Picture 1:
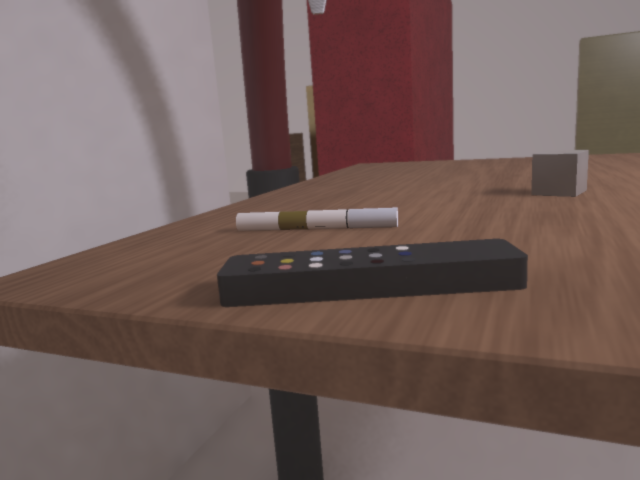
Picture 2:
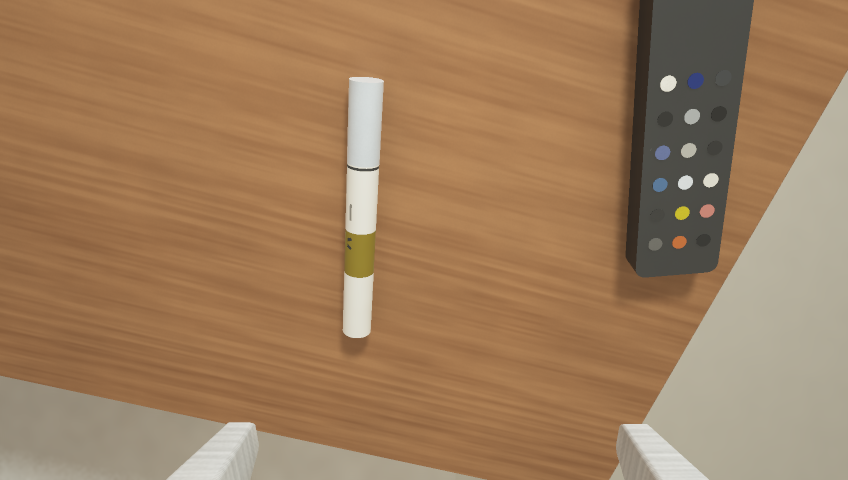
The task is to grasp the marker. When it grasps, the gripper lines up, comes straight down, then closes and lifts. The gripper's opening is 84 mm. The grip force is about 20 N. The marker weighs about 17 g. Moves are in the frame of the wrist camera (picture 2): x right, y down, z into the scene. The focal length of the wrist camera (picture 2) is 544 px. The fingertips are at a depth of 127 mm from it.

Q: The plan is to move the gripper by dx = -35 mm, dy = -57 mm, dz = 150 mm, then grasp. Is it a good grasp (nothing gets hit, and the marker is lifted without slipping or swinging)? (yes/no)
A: no

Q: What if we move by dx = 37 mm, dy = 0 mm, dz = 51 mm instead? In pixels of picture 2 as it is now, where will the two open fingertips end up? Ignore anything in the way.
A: (418, 379) and (676, 379)

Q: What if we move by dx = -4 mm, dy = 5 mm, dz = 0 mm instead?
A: (241, 457) and (602, 459)

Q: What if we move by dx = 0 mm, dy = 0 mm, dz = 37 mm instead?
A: (295, 391) and (575, 392)

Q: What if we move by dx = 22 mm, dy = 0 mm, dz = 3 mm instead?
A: (353, 430) and (706, 431)

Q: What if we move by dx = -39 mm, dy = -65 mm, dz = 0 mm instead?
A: (89, 159) and (447, 156)

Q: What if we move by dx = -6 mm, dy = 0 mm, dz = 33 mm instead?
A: (270, 394) and (556, 395)

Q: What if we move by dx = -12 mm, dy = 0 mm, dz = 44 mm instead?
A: (261, 385) and (528, 385)
